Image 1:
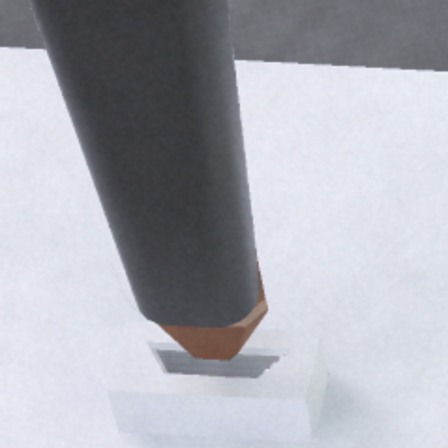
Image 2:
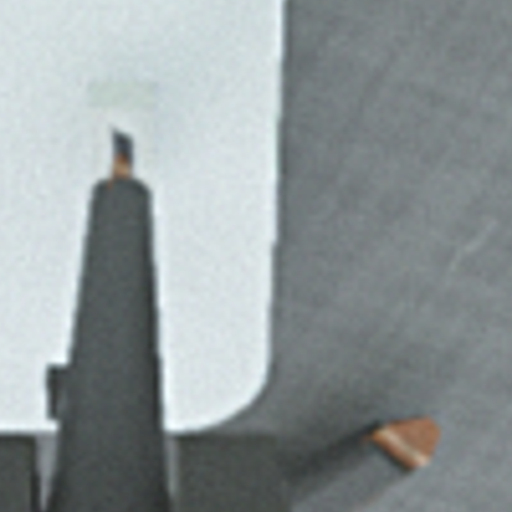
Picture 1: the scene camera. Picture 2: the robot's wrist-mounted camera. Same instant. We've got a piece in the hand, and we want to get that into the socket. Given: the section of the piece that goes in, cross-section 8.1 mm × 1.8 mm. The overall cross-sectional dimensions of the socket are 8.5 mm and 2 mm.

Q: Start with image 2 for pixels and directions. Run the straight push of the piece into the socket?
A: Yes. It's lined up and straight, so guide it straight in.
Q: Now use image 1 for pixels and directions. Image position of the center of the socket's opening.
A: x=214, y=360
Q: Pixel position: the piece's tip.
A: x=213, y=355
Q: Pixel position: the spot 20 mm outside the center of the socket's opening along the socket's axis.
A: x=163, y=140
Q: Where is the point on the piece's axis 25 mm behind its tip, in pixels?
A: x=147, y=72
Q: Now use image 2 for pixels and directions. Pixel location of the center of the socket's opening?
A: x=123, y=164
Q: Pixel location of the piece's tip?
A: x=123, y=167
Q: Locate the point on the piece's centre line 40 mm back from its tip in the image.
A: x=111, y=474
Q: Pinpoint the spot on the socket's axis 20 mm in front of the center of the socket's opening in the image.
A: x=117, y=304
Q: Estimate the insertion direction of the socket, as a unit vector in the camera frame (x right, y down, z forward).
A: [0.00, -0.71, 0.71]
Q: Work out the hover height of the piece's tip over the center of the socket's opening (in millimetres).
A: 1 mm
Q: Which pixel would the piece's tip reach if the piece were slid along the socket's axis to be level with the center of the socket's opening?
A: x=123, y=164
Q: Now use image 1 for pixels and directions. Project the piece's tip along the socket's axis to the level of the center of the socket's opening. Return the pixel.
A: x=214, y=360
